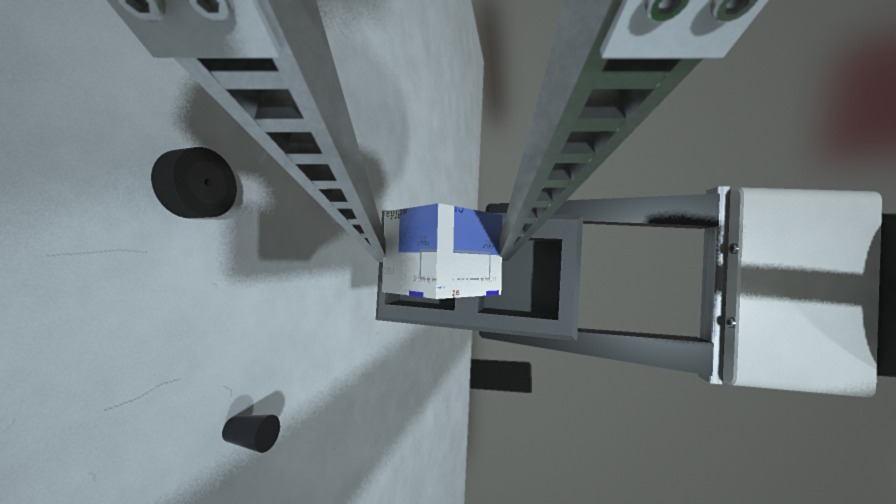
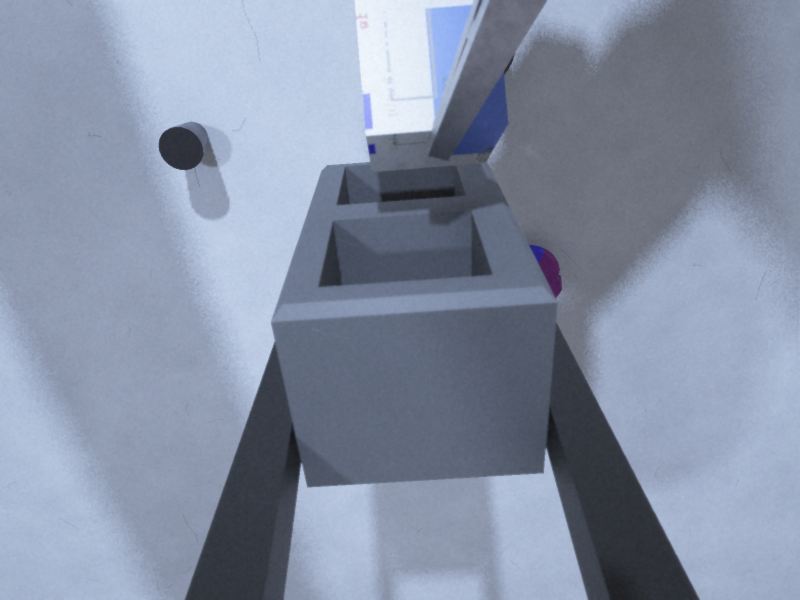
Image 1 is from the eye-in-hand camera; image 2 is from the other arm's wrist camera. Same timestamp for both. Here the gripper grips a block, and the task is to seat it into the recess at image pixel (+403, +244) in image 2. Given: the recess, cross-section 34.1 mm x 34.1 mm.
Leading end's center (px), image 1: [472, 254]
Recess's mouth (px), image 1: [518, 276]
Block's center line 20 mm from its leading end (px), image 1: [435, 252]
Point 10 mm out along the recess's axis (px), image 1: [517, 277]
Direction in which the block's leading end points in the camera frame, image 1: [0.72, 0.04, 0.69]
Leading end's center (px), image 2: [432, 150]
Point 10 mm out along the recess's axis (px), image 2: [400, 201]
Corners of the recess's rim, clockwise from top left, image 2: [332, 220], [471, 210], [493, 275], [318, 287]
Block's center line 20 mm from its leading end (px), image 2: [425, 66]
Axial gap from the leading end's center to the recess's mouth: 15 mm
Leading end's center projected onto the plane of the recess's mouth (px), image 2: [435, 211]
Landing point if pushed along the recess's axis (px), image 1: [478, 255]
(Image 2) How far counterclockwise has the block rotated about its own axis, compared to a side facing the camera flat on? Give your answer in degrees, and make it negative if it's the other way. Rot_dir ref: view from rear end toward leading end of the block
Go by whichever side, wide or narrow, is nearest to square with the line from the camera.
5
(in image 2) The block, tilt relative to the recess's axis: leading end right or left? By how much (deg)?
2 degrees right
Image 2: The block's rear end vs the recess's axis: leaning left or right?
Left
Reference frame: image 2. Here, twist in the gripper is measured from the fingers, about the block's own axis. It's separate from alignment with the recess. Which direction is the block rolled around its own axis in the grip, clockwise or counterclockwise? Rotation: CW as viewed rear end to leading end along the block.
Clockwise
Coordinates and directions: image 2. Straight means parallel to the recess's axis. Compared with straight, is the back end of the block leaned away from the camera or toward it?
Away from the camera
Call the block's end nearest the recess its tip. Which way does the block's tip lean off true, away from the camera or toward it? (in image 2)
Toward
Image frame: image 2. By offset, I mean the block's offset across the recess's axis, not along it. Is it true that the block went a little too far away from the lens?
Yes
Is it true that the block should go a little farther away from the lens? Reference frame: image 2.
No
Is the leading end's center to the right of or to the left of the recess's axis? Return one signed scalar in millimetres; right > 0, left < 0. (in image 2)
8
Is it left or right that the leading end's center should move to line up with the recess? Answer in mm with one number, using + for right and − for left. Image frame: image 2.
-8
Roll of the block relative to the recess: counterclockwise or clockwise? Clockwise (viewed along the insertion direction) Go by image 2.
Counterclockwise
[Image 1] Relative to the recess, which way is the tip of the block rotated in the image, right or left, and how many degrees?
Right, 32 degrees
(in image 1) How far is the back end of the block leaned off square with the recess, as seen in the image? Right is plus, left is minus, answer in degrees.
-32°
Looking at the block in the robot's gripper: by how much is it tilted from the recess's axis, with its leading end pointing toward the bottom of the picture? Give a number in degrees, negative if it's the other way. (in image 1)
1
